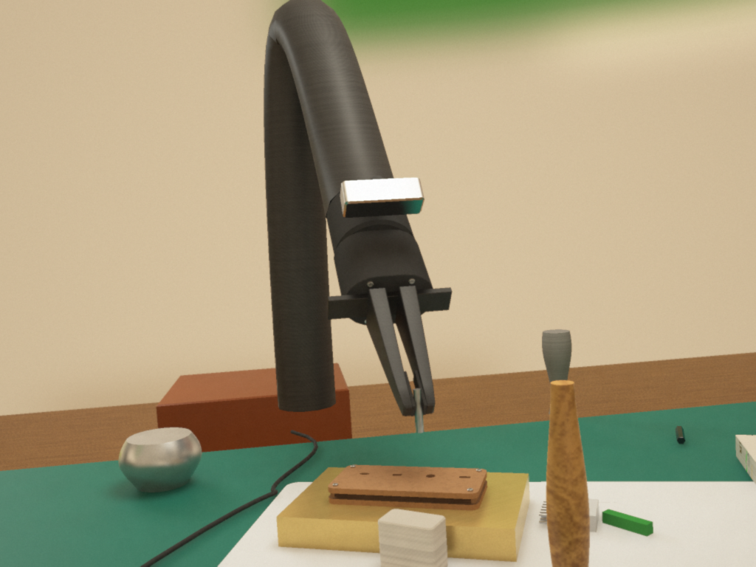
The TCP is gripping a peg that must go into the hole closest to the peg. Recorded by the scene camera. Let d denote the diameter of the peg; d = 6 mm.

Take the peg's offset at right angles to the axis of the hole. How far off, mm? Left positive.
5.9 mm
